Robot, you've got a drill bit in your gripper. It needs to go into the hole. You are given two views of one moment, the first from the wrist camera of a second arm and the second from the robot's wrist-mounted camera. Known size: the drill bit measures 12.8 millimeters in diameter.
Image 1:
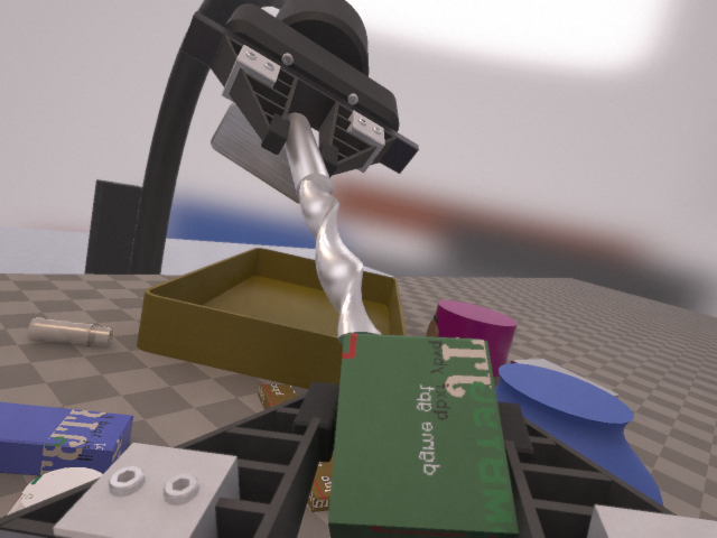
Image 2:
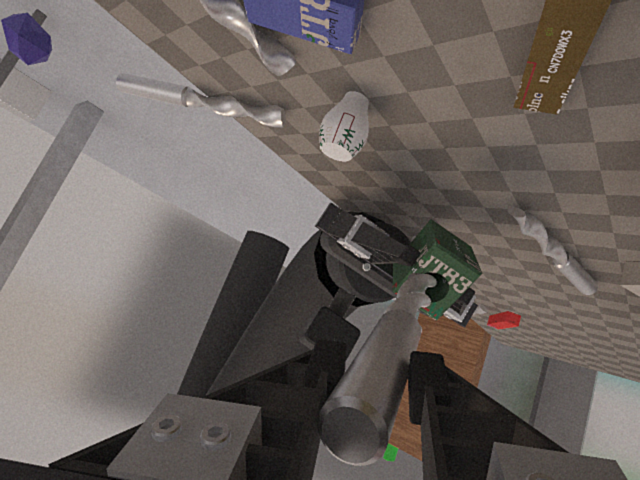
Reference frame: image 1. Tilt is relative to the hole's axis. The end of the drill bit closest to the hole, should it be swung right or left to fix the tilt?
It should be swung left.

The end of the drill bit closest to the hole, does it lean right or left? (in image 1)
It leans right.

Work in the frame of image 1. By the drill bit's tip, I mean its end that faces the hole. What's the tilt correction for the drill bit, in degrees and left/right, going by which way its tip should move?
16.5° left

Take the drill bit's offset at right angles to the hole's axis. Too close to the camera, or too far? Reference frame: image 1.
Too far.

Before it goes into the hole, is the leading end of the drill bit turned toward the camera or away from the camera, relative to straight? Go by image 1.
toward

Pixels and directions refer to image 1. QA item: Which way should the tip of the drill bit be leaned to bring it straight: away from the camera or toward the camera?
The tip should be leaned 6.6° away from the camera.

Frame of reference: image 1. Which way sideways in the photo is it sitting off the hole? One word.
left

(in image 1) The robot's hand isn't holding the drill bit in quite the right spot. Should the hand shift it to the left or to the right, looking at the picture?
It should shift it to the right.
